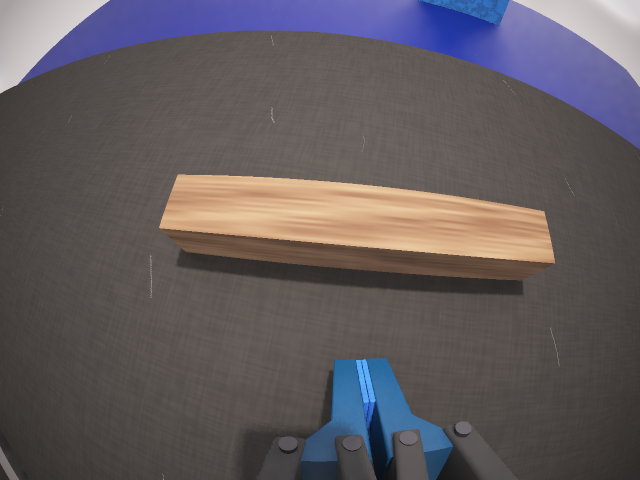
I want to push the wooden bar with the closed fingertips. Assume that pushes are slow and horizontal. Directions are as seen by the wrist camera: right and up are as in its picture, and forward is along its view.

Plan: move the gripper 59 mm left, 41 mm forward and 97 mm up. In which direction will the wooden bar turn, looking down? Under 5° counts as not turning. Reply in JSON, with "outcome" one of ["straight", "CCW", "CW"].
{"outcome": "CW"}
